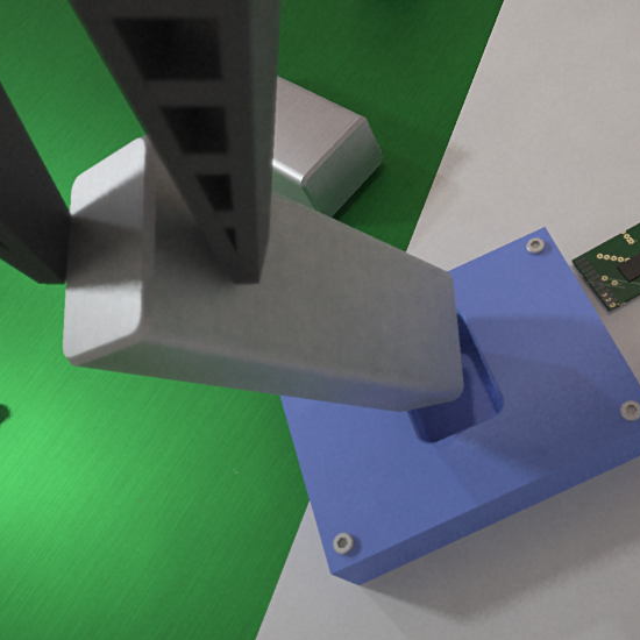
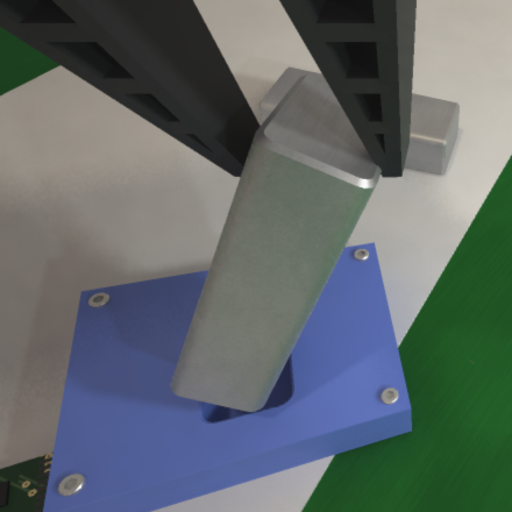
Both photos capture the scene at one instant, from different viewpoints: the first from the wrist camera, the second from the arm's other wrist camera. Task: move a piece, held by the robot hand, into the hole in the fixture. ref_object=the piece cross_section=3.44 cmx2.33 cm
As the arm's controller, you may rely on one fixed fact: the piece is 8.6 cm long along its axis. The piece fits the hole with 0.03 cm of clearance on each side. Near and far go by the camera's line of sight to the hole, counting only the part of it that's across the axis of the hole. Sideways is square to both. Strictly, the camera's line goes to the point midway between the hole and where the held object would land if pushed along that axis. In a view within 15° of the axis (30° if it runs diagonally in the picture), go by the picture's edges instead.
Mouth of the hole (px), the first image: (441, 373)
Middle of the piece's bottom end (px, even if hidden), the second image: (238, 355)
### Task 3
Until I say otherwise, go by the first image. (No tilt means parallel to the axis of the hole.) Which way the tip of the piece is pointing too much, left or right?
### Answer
It points too much to the right.
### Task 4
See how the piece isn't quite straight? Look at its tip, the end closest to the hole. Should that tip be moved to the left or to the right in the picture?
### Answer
Left
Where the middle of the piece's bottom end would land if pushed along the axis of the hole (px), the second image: (248, 372)
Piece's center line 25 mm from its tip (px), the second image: (261, 300)
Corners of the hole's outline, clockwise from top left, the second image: (202, 321), (284, 304), (292, 400), (200, 425)
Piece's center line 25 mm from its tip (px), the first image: (359, 323)
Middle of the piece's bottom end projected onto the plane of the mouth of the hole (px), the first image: (434, 361)
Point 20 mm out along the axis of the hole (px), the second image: (228, 328)
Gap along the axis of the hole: 11.7 mm
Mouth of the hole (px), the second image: (246, 359)
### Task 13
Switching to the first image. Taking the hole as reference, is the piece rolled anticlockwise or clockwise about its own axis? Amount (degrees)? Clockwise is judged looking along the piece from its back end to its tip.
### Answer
21.3° clockwise
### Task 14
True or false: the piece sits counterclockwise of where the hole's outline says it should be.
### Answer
False.
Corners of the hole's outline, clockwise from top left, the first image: (382, 341), (458, 306), (506, 408), (423, 447)
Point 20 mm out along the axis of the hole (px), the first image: (423, 340)
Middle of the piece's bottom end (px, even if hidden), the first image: (423, 342)
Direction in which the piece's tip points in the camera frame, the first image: [0.54, 0.16, 0.83]
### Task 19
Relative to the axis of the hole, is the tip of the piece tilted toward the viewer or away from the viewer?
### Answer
Away
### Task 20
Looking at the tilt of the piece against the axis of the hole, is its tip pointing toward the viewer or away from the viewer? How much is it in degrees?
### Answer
2.1° away
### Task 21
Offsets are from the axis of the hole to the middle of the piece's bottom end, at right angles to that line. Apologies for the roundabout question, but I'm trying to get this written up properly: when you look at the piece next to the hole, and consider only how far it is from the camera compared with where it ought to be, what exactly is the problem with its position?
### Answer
It's too far from the camera
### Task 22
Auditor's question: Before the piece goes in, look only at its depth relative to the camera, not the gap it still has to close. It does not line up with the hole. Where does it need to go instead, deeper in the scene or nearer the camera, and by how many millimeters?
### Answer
Nearer the camera, 4.5 mm
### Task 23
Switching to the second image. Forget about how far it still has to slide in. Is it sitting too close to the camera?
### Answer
Yes
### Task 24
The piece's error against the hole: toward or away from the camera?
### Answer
Toward
